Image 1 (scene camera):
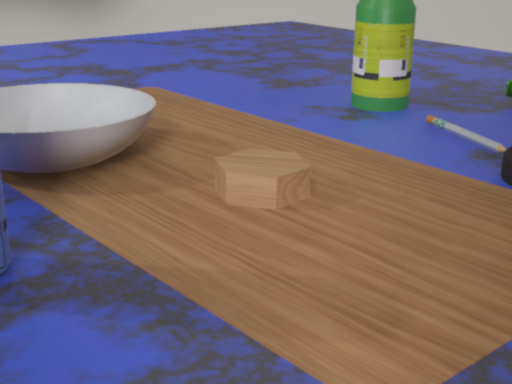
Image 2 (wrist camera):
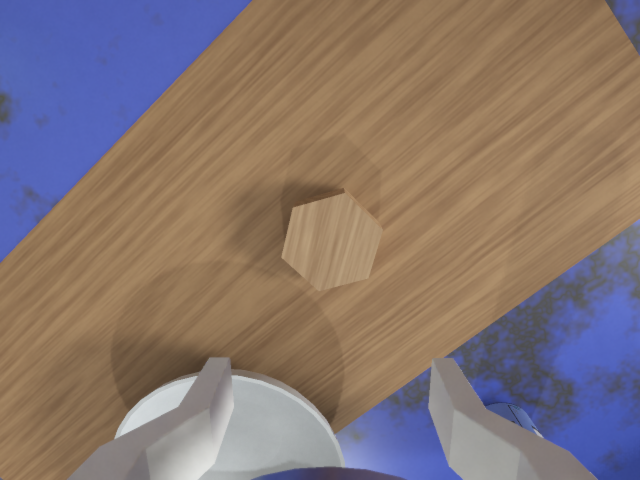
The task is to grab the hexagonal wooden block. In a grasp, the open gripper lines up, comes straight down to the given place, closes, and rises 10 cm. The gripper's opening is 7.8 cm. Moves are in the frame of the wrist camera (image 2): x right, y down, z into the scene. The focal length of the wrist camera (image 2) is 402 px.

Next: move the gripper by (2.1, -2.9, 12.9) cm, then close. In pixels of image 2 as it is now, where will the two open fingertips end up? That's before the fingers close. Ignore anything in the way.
(300, 278) and (409, 277)

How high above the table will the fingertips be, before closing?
1.5 cm

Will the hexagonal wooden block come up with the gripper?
No
